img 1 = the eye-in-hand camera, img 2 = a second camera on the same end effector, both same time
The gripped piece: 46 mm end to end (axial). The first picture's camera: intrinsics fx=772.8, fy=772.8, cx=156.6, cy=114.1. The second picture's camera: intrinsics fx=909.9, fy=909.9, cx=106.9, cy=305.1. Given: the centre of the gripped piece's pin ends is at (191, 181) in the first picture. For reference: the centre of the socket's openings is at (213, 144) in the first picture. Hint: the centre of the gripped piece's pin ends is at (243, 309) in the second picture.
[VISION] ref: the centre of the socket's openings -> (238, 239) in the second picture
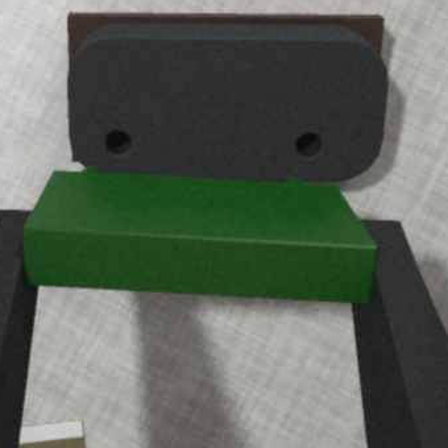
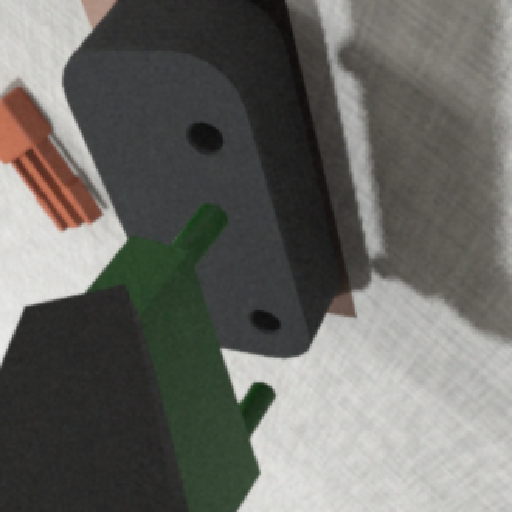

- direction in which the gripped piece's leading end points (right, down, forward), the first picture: [0.02, -0.21, 0.98]
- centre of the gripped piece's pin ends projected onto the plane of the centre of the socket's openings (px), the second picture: (268, 262)
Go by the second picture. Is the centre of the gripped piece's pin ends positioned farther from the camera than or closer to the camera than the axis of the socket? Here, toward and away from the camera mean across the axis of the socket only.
farther
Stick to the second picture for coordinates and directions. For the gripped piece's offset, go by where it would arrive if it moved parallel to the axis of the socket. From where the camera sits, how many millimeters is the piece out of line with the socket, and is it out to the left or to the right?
7 mm, to the right
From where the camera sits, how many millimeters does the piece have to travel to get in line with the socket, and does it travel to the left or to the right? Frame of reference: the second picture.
7 mm, to the left
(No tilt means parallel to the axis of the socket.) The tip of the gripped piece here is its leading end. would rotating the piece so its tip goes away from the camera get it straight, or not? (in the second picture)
yes
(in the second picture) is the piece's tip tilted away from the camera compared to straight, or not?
no
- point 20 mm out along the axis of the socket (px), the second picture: (190, 322)
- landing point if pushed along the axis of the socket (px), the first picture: (191, 163)
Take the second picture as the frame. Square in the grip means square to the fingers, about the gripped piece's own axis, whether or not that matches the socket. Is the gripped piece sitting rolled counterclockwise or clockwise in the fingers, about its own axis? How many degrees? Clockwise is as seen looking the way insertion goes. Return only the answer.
clockwise, 2 deg
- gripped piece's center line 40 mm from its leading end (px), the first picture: (197, 251)
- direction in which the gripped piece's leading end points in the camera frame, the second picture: [0.55, -0.70, 0.45]
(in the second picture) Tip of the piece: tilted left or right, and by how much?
Right by 5°
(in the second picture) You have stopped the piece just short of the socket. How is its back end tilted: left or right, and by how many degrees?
Left, 5°
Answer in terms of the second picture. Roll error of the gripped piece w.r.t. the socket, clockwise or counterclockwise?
clockwise
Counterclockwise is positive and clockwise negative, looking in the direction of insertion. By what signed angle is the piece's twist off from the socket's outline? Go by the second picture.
-3°
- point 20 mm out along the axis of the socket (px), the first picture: (217, 177)
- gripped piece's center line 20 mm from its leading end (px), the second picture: (183, 396)
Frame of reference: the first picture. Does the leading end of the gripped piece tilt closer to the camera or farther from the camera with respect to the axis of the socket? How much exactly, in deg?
farther, 6 deg
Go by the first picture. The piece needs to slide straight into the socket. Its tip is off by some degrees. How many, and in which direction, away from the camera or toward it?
6 degrees, away from the camera.
